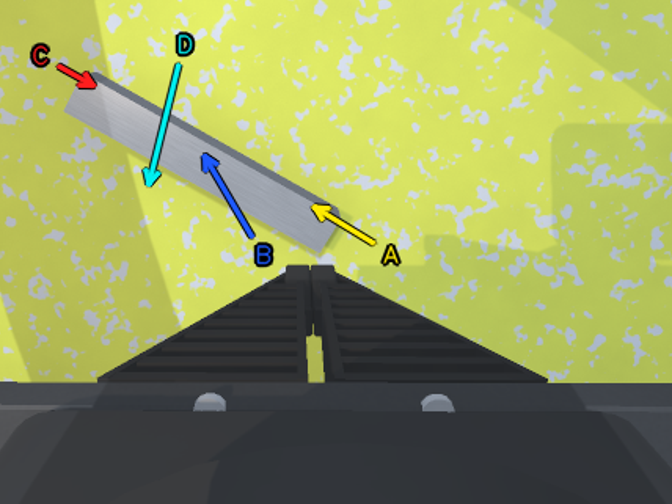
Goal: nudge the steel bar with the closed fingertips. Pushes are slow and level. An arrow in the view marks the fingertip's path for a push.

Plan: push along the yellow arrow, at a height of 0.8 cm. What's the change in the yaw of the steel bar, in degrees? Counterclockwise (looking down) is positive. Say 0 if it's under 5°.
0
